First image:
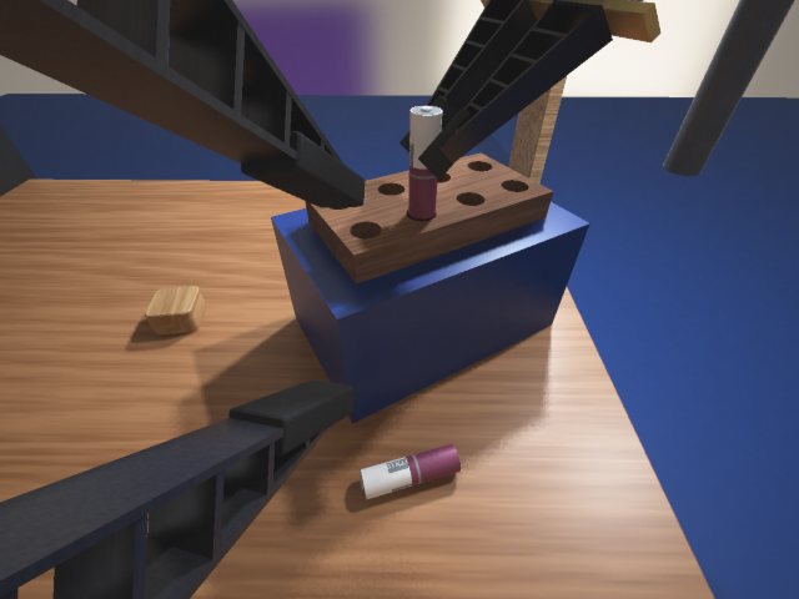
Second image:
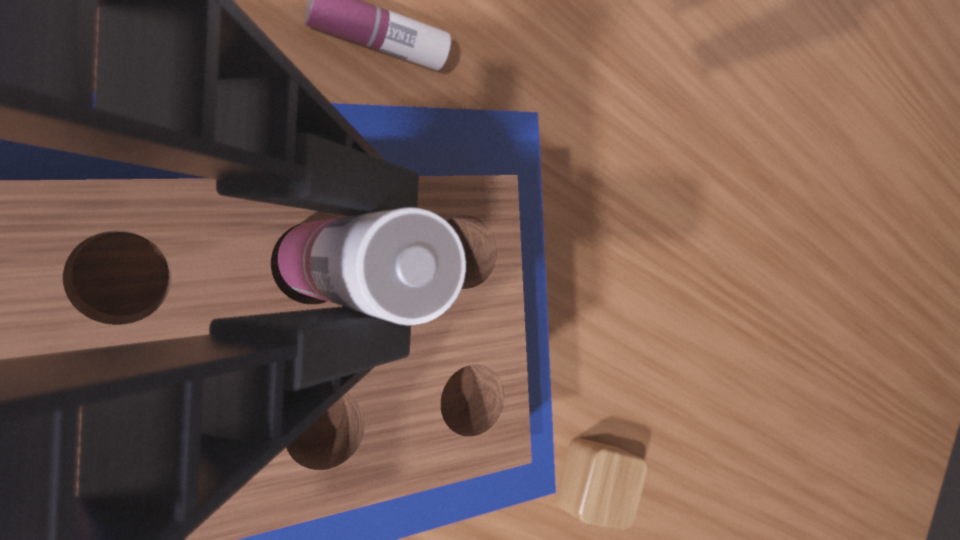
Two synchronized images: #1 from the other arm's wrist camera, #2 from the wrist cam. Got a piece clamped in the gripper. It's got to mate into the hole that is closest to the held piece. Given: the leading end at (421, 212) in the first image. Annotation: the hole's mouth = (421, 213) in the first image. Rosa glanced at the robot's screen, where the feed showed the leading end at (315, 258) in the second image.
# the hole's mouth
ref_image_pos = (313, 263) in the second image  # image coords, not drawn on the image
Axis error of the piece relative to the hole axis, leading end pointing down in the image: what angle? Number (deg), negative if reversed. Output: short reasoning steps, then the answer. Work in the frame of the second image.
Leading end at (315, 258)
50 mm back along its center line: (382, 263)
If it were straight, that would be at (382, 263)
The difference has a component of 0.0 px up in the image
At about 5.64 px/mm, that's 0.0 / 5.64 = 0.0 mm
Its back end leans asin(0.0 / 50) = 0° that way
=> 0
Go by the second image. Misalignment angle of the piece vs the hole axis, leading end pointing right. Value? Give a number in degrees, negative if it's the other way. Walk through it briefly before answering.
Leading end at (315, 258)
50 mm back along its center line: (382, 263)
If it were straight, that would be at (382, 263)
The difference has a component of 0.0 px right
At about 5.4 px/mm, that's 0.0 / 5.4 = 0.0 mm
Its back end leans asin(0.0 / 50) = 0° that way
=> 0
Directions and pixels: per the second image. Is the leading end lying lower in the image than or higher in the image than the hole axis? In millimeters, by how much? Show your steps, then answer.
Leading end at (315, 258), hole at (313, 263)
Gap along the axis ≈ 1.4 mm
Pushed straight in, it lands at (314, 258)
Its miss has a component of 4.7 px up in the image
Scale that way ≈ 4.01 px/mm
Offset = 4.7 / 4.01 = 1.2 mm
=> higher, 1.2 mm
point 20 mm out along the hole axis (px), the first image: (422, 186)
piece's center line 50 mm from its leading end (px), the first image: (425, 137)
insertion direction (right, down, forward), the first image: [0.00, 0.74, 0.67]
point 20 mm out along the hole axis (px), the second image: (334, 265)
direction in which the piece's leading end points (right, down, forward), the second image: [-0.47, -0.03, 0.88]
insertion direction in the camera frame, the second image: [-0.47, -0.03, 0.88]
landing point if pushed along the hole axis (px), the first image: (421, 214)
